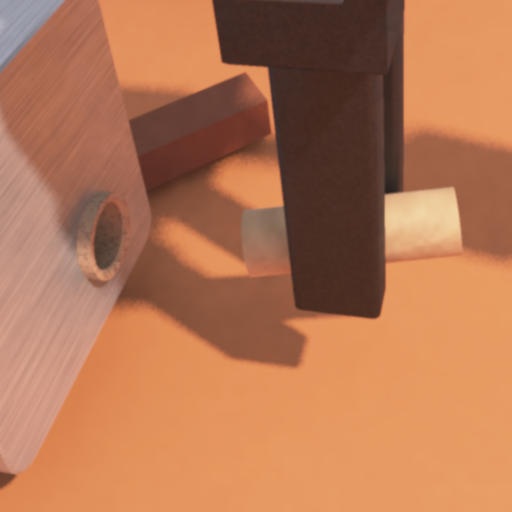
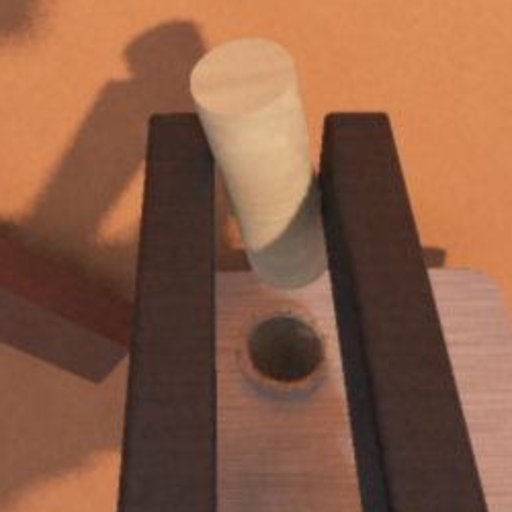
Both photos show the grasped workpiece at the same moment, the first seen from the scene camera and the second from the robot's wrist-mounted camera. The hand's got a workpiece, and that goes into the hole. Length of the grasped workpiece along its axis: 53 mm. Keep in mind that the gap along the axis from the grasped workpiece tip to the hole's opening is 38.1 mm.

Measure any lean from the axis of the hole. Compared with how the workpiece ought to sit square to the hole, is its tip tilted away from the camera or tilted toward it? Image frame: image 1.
Toward it
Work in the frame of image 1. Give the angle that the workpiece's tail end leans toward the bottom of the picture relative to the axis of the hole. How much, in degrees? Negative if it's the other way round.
-12.2
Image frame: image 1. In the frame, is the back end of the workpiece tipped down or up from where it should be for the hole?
up
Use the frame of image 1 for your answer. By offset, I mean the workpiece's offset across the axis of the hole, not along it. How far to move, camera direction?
0.9 mm away from the camera.
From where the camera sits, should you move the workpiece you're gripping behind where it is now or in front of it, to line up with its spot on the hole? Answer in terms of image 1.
Behind
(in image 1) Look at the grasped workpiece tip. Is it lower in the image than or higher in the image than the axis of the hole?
higher
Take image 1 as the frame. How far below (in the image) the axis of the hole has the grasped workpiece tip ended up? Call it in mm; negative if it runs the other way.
-2.2
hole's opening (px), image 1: (111, 236)
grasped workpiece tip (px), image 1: (248, 243)
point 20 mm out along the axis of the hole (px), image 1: (182, 244)
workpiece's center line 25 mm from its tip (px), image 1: (345, 233)
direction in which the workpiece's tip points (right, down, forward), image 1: [-0.99, 0.11, 0.10]
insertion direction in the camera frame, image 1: [-0.98, -0.08, 0.20]
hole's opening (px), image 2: (285, 346)
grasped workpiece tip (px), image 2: (290, 253)
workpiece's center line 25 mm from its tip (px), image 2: (270, 180)
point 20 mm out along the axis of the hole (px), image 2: (289, 296)
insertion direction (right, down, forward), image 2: [0.00, 0.76, 0.66]
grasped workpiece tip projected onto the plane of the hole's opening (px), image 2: (281, 354)
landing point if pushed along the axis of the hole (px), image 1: (110, 228)
